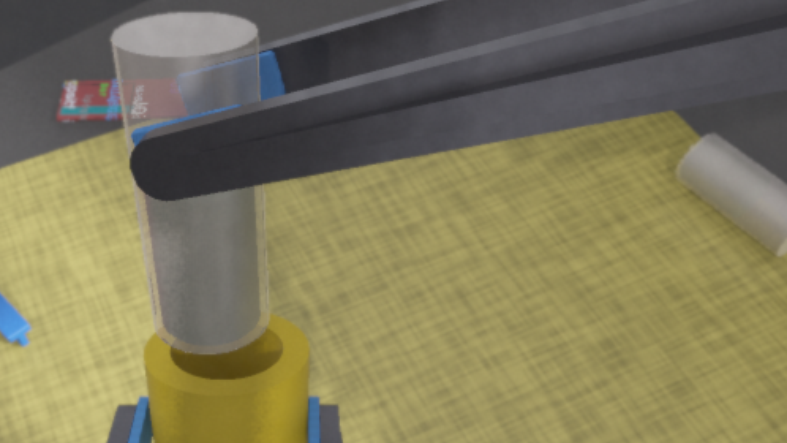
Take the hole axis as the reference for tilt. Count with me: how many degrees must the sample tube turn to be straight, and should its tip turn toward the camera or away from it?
5 degrees, toward the camera.
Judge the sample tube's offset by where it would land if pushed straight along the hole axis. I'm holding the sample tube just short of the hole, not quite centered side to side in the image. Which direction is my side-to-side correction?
Rightward.
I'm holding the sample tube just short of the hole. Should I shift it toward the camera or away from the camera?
I should shift it away from the camera.
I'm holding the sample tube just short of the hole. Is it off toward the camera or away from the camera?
It's off toward the camera.
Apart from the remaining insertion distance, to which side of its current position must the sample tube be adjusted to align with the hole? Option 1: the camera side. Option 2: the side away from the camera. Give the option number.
2
